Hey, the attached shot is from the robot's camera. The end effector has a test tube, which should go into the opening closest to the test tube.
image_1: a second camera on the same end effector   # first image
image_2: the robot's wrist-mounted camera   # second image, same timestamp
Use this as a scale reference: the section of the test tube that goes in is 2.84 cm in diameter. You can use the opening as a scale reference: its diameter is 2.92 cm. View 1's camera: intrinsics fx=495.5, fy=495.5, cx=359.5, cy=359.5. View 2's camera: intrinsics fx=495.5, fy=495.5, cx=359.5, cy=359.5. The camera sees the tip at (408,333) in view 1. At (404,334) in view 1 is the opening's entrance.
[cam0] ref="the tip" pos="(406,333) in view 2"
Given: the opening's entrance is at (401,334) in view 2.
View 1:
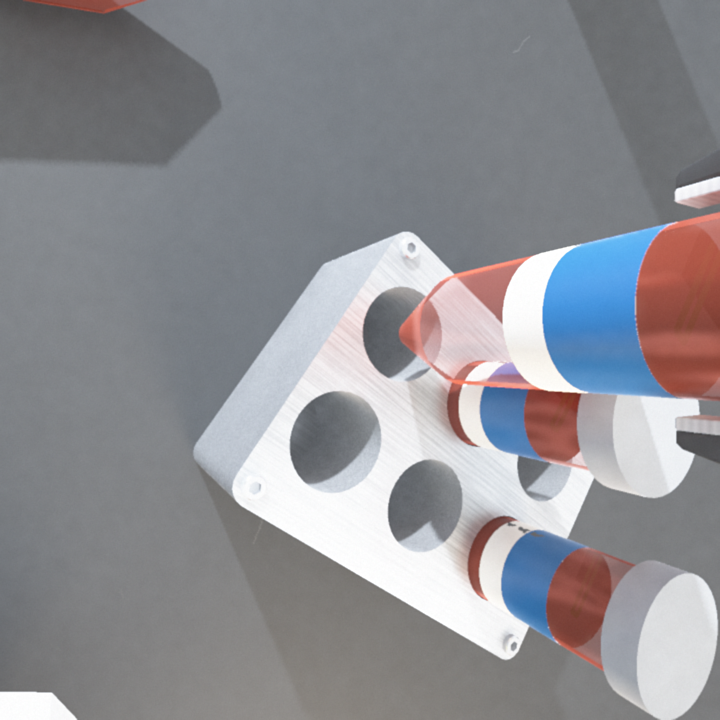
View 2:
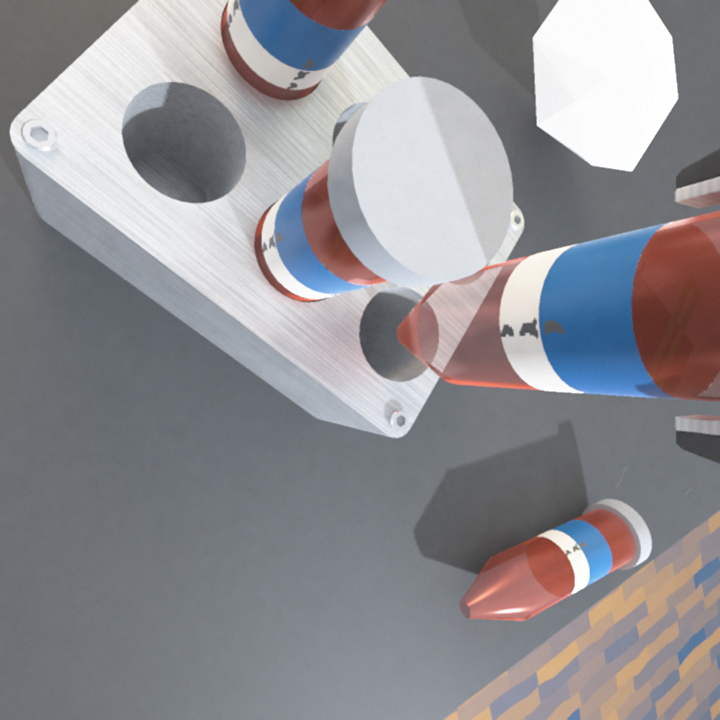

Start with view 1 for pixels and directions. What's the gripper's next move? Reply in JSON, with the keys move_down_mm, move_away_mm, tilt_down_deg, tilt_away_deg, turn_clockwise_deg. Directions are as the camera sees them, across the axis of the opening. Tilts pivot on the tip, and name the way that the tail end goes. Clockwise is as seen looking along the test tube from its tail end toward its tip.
{"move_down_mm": 0.0, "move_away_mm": 0.1, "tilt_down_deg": 0, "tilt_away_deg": 0, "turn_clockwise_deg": 0}
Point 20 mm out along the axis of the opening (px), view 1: (445,330)
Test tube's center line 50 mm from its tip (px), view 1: (541,322)
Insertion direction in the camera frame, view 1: [-0.48, 0.00, 0.88]
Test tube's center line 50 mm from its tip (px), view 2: (538,322)
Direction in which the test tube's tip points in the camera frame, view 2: [-0.48, 0.00, 0.88]
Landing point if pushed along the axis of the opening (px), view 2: (401,334)
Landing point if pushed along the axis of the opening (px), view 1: (403,334)
